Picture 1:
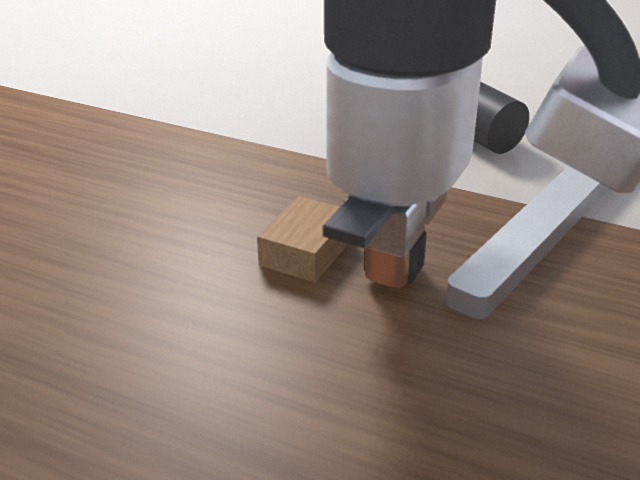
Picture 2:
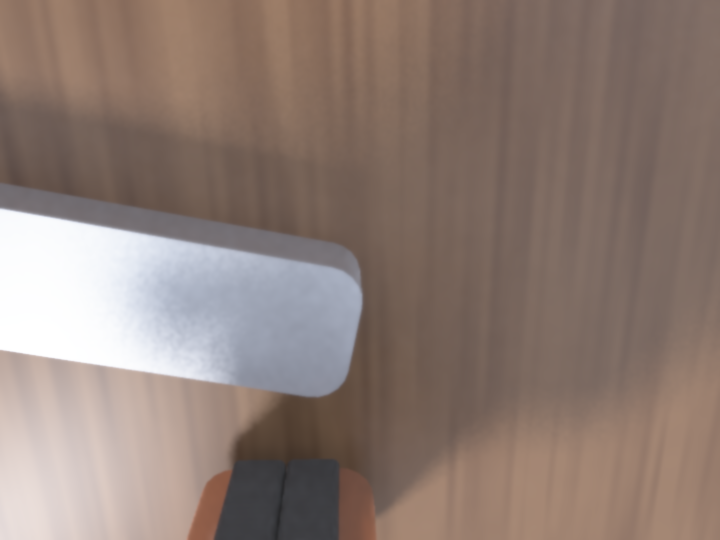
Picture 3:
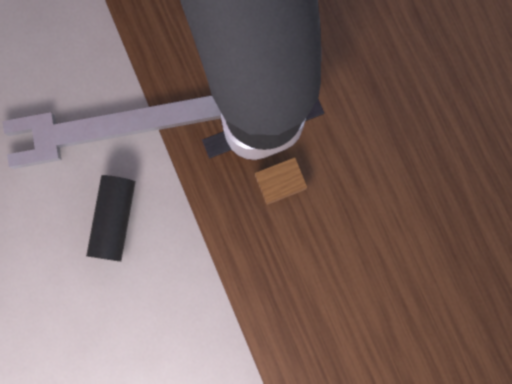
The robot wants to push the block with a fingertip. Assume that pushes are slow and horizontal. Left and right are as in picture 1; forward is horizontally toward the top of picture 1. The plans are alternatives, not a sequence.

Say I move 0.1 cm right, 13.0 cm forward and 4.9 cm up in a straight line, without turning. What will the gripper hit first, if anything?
Nothing

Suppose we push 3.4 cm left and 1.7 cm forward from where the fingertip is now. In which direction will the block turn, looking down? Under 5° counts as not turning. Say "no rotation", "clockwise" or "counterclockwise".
no rotation

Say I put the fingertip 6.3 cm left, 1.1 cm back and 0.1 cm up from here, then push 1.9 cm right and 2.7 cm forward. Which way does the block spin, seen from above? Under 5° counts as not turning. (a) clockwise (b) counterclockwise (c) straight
c

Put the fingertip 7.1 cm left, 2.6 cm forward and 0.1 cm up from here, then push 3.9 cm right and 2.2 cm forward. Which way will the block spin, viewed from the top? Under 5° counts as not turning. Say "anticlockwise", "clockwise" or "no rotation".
clockwise

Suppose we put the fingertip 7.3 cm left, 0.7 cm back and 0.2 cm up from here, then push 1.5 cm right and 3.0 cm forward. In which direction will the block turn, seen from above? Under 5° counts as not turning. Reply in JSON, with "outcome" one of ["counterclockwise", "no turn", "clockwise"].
{"outcome": "clockwise"}

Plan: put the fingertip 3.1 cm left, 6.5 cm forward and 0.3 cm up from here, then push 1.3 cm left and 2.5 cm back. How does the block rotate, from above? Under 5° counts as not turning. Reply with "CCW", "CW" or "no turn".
CCW

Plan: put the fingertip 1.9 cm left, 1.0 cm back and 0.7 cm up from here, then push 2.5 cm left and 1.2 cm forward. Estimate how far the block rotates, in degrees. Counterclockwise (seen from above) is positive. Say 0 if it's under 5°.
-37

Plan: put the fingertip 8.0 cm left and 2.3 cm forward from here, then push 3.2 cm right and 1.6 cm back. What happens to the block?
It slides, and turns counterclockwise by about 45° (seen from above).

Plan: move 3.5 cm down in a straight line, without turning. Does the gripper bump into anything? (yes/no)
yes

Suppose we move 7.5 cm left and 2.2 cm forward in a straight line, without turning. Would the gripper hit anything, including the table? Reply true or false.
true

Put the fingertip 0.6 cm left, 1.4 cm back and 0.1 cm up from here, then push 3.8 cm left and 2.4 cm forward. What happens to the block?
It slides, and turns clockwise by about 30° (seen from above).

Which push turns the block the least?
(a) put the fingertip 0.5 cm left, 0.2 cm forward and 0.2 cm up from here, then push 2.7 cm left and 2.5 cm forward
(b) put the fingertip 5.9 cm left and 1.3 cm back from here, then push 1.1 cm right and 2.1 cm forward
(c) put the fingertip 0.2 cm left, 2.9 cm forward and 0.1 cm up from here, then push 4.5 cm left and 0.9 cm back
(b)

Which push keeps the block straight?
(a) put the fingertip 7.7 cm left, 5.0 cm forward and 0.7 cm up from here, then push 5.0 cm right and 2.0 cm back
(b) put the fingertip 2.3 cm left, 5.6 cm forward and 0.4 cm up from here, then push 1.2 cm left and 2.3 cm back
(b)

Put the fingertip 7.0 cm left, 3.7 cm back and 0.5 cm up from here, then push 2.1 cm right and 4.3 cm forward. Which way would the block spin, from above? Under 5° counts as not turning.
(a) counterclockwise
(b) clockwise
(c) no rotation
c
